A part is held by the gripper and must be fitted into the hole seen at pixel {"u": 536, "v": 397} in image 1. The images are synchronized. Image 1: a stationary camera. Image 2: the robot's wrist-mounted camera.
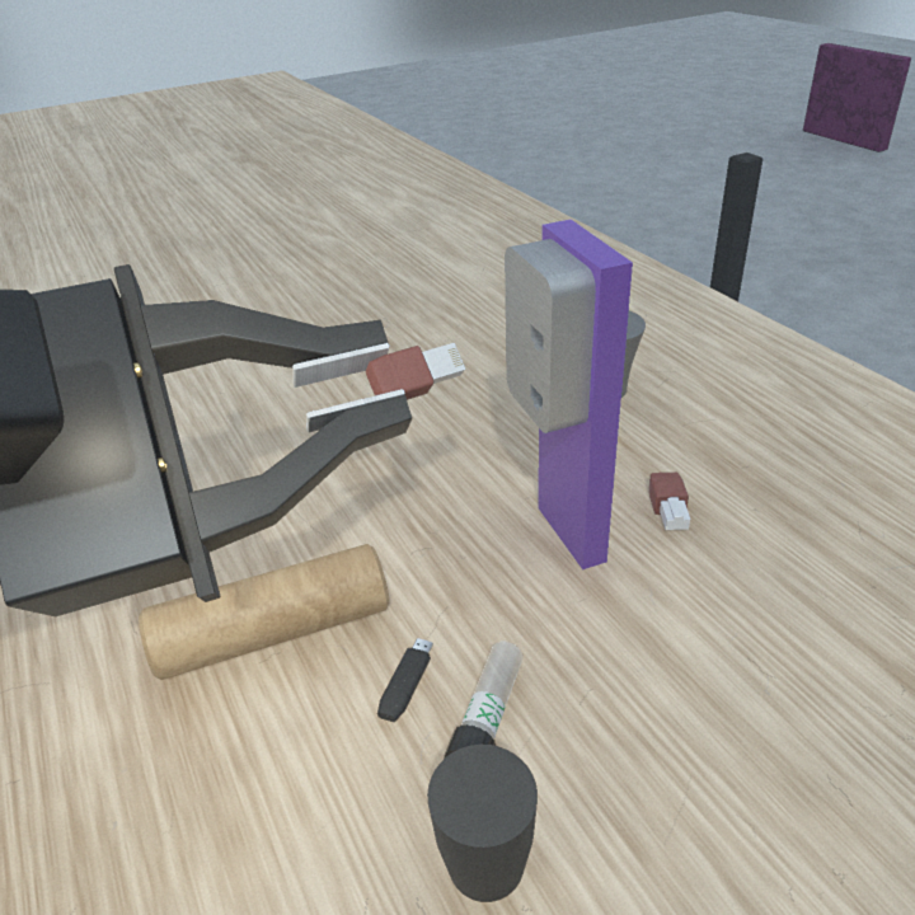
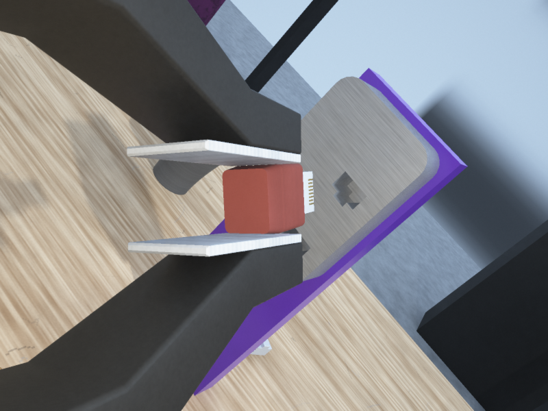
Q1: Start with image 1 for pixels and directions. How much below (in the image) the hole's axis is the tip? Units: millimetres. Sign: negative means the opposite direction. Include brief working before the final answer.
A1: Tip at (458, 359), hole at (536, 397)
Gap along the axis ≈ 34.2 mm
Pushed straight in, it lands at (537, 340)
Its miss has a component of 54.5 px up in the image
Scale that way ≈ 2.42 px/mm
Offset = 54.5 / 2.42 = 22.5 mm
Answer: -22.5
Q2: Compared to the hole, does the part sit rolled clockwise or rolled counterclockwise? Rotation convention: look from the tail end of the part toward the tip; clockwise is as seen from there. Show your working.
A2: Across its tip, its midline runs from (452, 345) to (463, 372)
Matched to the hole, that would run from (451, 352) to (464, 365)
So it's rolled about 41° clockwise
Answer: Clockwise
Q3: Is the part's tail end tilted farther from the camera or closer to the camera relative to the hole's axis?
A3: Closer
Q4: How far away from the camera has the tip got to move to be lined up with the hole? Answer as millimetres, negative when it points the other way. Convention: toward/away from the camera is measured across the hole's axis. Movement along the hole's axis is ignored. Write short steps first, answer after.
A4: Image 1: tip at (458, 359), hole at (536, 397)
Image 2: tip at (303, 191), hole at (294, 241)
Let g be the gap along the axis, d the offset away from image 1's camera, and s the offset downward in image 1
s ≈ -22.5 mm
In image 1 it looks 26.2 mm out along the axis: 0.93 g + 0.36 d + 0.01 s = 26.2
In image 2 it looks -4.5 mm out along the axis: 0.46 g + 0.81 d + 0.37 s = -4.5
Solving: g = 34.1 mm, d = -14.6 mm
Answer: 14.6
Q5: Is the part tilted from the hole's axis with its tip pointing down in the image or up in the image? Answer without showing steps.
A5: Up
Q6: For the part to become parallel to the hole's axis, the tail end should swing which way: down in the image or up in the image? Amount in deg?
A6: Up, 4 deg
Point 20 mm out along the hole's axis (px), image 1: (492, 408)
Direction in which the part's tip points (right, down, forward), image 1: [0.89, -0.31, 0.34]
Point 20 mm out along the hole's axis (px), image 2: (267, 245)
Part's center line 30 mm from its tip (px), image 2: (256, 199)
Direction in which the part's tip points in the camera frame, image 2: [0.44, -0.08, 0.90]
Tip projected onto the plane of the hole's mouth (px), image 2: (346, 193)
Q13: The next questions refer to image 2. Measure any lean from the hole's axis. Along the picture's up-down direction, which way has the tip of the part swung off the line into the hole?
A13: Upward
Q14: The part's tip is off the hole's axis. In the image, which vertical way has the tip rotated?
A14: Up
